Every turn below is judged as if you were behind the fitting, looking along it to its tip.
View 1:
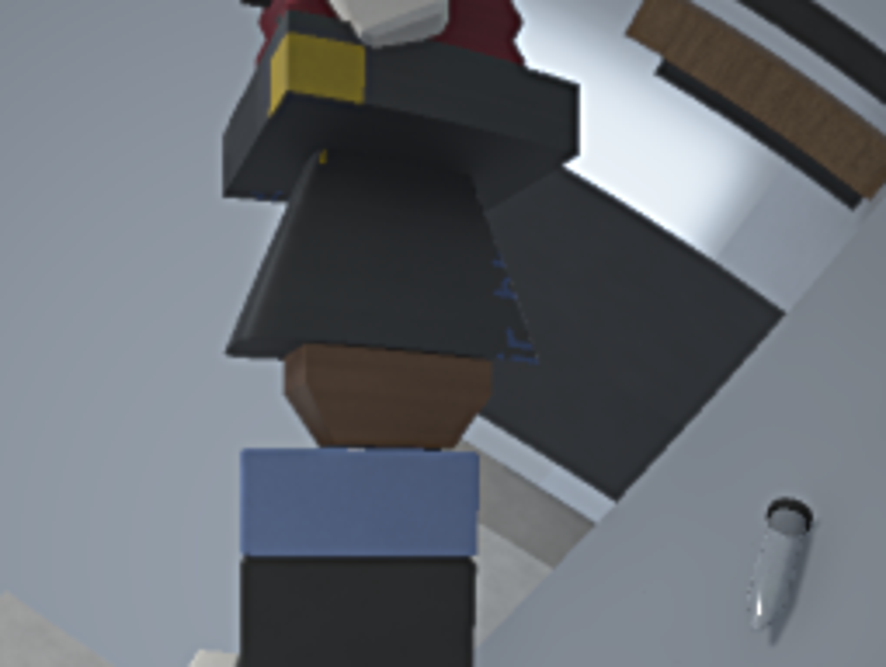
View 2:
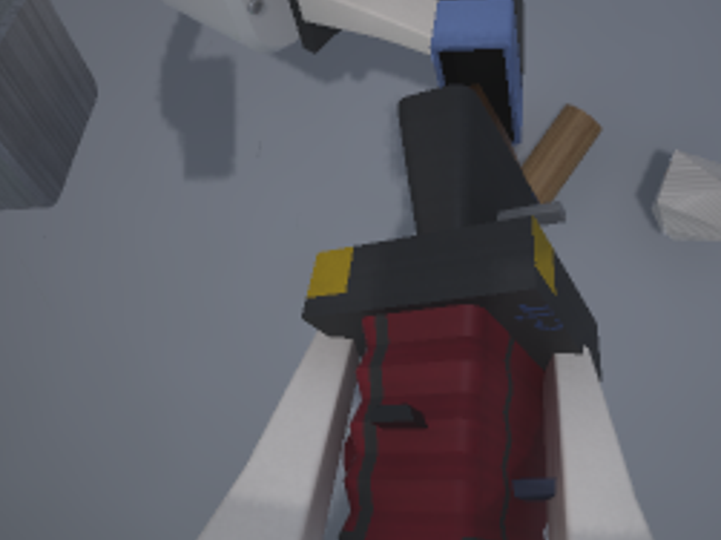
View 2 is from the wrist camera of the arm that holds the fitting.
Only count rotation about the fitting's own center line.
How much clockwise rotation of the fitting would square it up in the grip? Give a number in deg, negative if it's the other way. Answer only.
+25
